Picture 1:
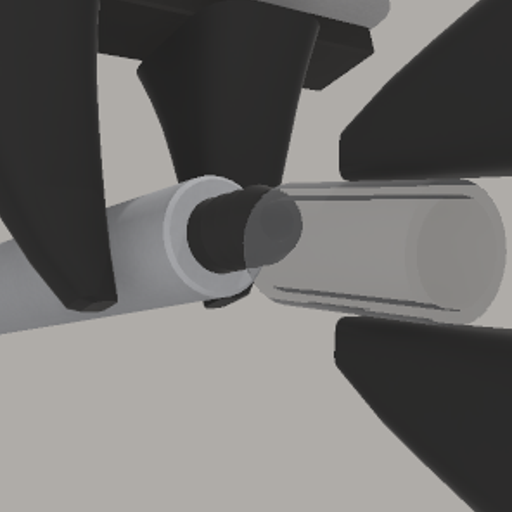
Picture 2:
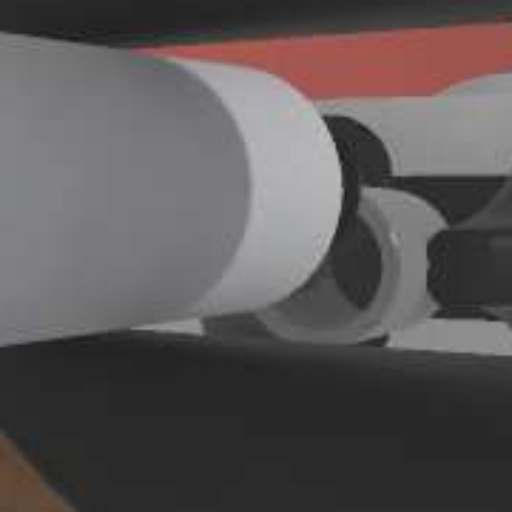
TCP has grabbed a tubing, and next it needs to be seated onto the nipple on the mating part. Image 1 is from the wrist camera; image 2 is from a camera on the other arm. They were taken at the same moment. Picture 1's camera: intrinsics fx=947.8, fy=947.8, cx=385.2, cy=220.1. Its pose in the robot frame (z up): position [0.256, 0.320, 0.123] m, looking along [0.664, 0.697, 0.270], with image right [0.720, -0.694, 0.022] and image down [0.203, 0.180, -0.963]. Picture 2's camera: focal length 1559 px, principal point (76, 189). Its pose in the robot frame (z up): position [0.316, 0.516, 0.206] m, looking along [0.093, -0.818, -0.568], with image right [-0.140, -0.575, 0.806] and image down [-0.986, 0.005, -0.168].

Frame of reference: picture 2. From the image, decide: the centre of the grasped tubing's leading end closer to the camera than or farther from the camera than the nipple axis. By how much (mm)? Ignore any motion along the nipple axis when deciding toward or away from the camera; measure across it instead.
farther, 4.8 mm

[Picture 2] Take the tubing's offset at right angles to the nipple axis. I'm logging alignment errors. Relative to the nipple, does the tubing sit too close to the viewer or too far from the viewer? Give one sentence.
It sits too far from the viewer.

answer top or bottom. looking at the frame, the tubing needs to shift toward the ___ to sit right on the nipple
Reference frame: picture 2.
top

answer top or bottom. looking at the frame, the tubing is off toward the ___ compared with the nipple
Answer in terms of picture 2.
bottom

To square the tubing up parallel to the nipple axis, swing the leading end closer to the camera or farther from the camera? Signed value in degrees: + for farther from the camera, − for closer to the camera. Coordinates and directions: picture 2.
10

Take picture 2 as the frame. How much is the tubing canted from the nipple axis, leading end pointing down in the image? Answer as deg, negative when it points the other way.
-1
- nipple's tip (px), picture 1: (277, 221)
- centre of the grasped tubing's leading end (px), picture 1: (293, 244)
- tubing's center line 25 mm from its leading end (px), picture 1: (458, 252)
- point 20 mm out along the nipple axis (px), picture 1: (388, 193)
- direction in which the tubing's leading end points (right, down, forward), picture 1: [-0.68, -0.01, 0.73]
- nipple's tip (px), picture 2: (311, 189)
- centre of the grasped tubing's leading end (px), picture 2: (316, 265)
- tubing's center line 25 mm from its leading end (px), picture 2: (385, 260)
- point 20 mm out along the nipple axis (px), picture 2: (411, 189)
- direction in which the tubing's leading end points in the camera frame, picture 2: [-0.40, -0.02, -0.91]
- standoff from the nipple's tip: 10.5 mm
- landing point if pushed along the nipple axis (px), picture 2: (257, 271)
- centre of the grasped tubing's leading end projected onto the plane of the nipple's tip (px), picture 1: (237, 255)
